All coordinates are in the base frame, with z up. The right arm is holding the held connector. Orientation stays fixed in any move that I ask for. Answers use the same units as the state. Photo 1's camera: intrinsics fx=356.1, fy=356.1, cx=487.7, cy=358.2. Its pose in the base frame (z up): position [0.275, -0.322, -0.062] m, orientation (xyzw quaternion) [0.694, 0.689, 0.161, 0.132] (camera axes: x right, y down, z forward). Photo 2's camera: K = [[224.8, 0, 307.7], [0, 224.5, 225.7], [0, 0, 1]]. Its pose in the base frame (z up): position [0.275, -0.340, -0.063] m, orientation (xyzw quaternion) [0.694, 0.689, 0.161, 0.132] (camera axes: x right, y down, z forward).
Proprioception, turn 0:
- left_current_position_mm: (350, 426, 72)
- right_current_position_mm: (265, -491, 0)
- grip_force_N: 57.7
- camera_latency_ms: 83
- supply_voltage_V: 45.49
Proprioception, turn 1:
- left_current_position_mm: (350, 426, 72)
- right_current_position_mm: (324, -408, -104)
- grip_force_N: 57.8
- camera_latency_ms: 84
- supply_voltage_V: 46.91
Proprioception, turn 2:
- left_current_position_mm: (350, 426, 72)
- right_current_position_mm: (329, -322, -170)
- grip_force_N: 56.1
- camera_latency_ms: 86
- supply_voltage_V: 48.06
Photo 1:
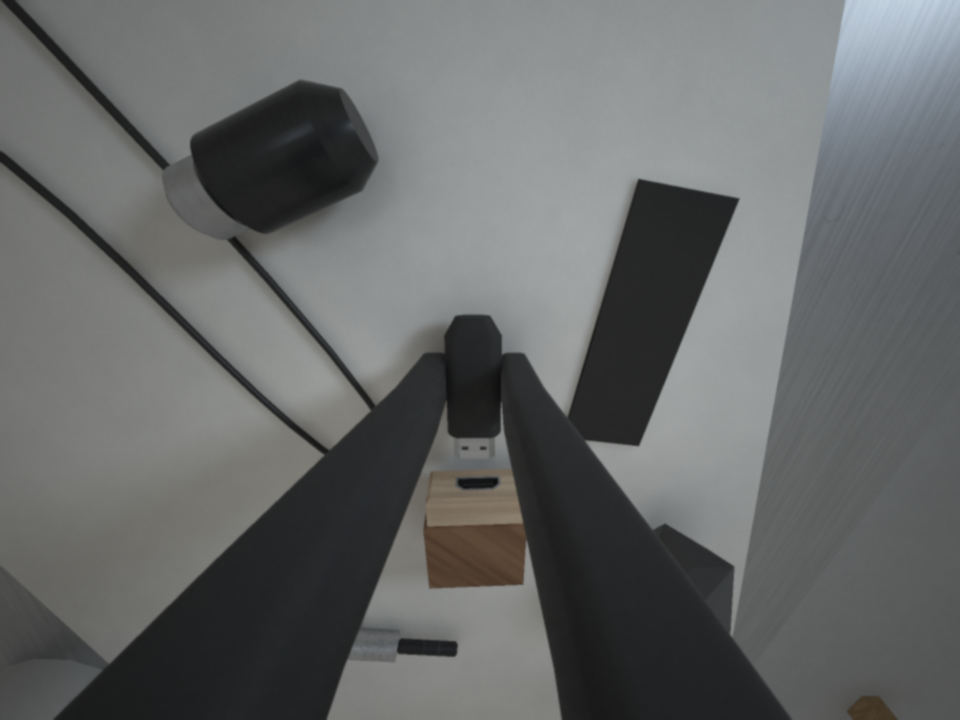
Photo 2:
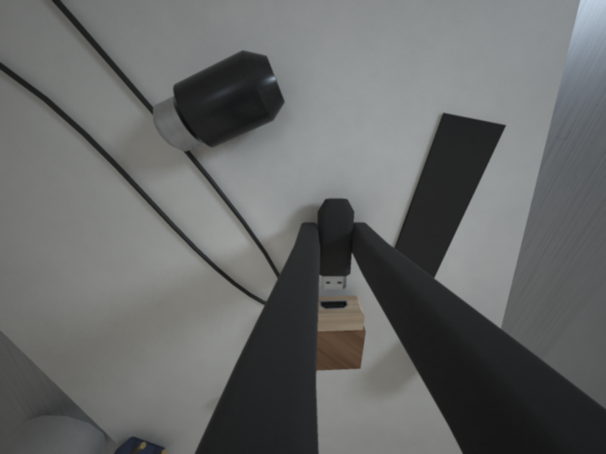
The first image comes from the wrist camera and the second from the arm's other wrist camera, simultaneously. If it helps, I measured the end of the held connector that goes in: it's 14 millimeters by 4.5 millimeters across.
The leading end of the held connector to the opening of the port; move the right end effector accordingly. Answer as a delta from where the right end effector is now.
(12, 1, 0)
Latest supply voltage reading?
48.06 V
